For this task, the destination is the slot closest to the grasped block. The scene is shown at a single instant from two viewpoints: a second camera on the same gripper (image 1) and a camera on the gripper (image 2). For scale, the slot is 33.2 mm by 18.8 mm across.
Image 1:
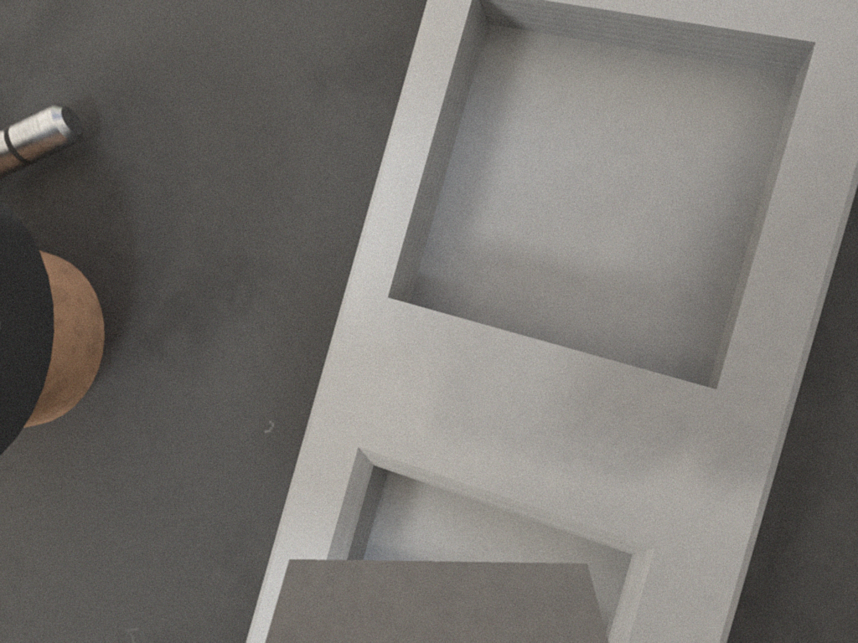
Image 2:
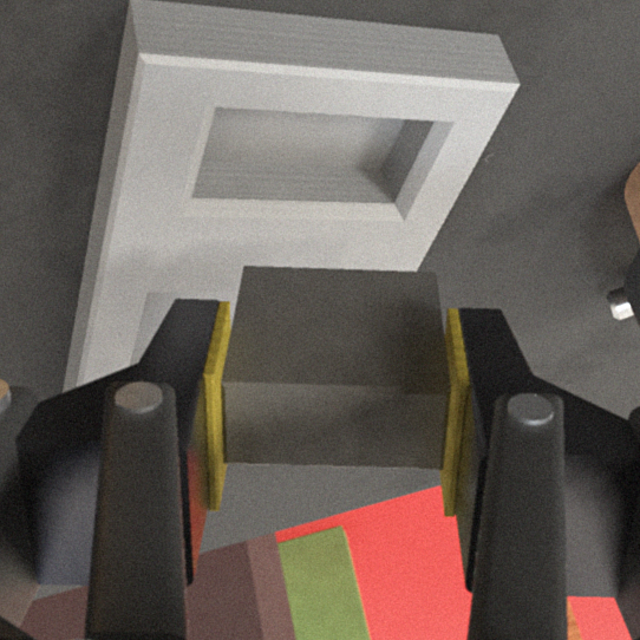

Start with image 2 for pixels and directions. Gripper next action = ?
Swing the grasped block's rear end 8 deg right and 27 deg away from the camera, pivoting on its leading end. Twist it 13 deg clockwise, as seen from its rear end. Shift the grasped block 4 mm toward the camera. Then guide it straight in.

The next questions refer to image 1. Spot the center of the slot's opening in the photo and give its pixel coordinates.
[472, 586]

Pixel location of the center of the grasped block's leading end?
[437, 609]

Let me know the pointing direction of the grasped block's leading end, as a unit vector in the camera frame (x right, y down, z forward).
[0.02, -0.36, 0.93]

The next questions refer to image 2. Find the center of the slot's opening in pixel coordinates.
[315, 169]

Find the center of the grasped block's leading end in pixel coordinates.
[339, 303]

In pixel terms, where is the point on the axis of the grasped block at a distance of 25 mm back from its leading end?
[335, 411]

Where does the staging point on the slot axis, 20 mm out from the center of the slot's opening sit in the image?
[344, 276]

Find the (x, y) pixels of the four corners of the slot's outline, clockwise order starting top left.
[218, 117], [438, 130], [397, 213], [193, 208]

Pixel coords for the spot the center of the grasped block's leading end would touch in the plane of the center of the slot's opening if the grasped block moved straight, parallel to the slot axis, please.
[308, 187]

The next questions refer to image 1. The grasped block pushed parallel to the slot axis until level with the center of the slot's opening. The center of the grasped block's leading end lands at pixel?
[481, 554]

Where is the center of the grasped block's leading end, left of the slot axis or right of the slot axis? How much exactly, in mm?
Right, 1 mm
